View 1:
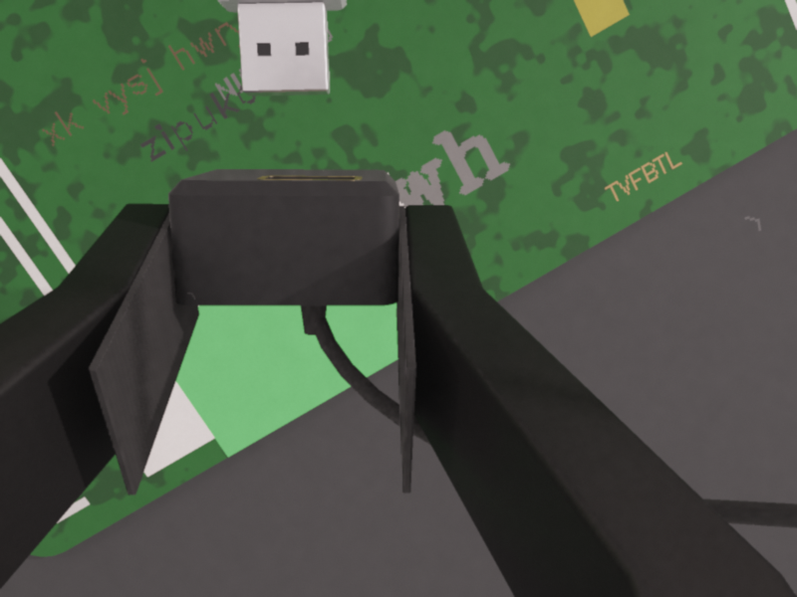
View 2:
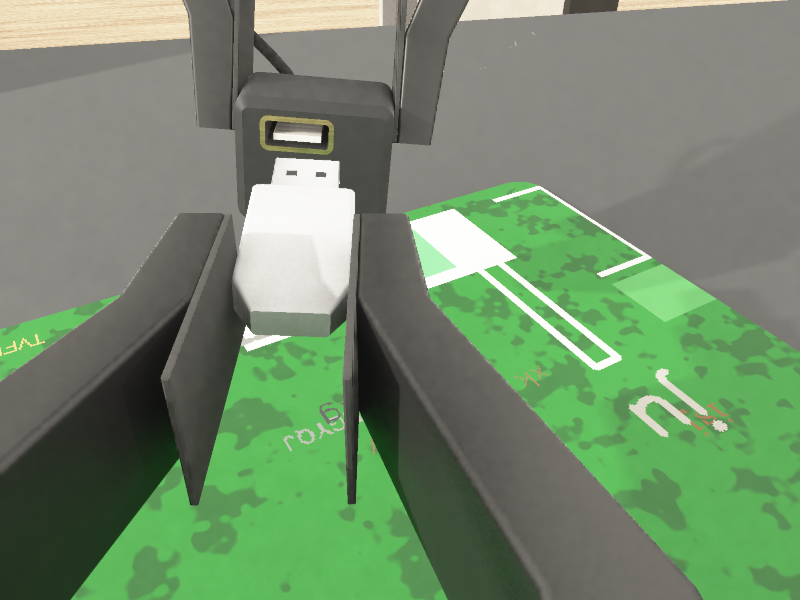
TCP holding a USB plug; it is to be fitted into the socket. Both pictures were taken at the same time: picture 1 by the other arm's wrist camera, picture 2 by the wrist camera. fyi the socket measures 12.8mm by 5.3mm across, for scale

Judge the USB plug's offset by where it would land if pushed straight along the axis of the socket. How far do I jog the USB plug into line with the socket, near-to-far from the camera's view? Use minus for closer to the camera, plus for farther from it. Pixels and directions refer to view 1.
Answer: -2.3 mm
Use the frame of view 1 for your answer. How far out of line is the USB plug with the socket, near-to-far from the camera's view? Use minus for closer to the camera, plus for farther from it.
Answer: +2.3 mm
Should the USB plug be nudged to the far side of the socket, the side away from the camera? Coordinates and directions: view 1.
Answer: No
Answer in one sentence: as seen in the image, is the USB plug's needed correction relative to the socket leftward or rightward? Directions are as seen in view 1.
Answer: Its needed correction is rightward.
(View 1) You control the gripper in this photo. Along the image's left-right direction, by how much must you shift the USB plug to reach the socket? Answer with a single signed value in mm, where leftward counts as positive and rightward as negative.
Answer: -3.1 mm
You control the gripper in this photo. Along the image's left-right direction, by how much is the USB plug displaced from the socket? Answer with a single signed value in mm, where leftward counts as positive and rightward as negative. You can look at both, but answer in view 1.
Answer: +3.1 mm
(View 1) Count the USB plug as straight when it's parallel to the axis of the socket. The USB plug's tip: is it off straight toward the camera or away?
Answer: Toward, by 5°.
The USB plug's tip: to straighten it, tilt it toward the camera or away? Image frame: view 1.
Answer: Away, by 5°.
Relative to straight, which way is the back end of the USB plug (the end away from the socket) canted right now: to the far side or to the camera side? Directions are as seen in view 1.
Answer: Far side
